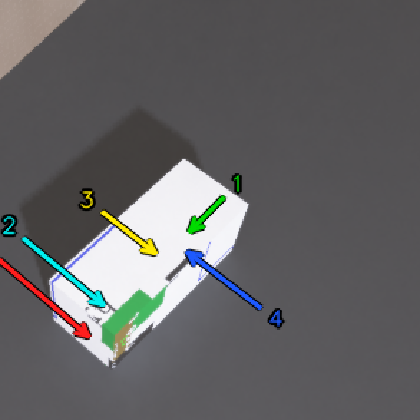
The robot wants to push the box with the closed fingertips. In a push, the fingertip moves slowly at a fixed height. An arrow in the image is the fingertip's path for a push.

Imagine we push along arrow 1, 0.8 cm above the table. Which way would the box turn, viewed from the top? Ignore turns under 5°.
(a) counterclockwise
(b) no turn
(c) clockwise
b
